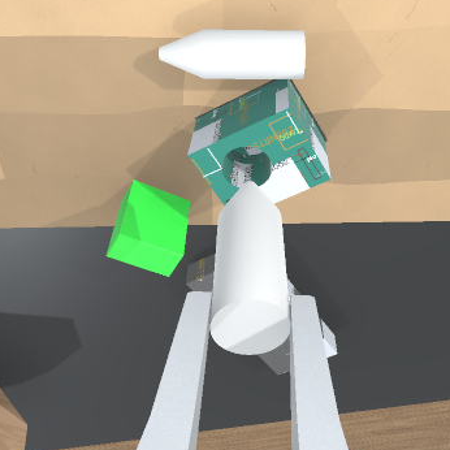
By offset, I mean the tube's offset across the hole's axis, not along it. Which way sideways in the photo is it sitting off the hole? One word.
right
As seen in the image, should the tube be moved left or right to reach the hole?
Left
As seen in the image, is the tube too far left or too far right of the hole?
Too far right
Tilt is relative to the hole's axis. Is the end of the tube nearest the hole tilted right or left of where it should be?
left
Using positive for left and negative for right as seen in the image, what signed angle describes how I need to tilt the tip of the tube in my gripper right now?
-2°
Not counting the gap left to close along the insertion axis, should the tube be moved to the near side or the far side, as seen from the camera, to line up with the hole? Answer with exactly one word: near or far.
far
